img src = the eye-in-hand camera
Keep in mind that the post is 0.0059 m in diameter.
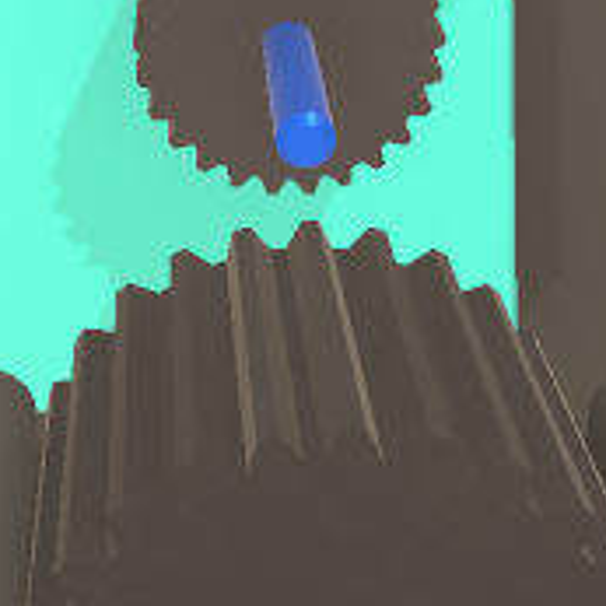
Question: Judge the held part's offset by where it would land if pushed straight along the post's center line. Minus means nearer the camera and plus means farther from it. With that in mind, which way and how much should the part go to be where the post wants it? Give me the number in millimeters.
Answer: -2 mm

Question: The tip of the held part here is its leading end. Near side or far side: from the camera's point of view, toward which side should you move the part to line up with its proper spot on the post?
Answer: Near side

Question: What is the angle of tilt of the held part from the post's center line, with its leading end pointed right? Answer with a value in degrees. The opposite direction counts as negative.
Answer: -1

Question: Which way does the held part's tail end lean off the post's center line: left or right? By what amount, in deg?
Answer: 1° right

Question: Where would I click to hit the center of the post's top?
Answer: [306, 144]

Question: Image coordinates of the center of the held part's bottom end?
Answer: [302, 461]

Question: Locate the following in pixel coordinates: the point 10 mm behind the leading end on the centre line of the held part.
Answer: [321, 578]

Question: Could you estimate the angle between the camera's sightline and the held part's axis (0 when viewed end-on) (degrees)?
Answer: 39

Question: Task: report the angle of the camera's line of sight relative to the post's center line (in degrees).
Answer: 27

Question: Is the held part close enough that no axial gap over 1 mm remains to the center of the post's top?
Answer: no

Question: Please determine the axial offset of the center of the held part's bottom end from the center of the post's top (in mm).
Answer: 41

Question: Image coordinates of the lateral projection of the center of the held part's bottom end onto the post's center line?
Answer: [359, 427]

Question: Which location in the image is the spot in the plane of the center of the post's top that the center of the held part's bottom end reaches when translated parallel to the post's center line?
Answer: [267, 169]
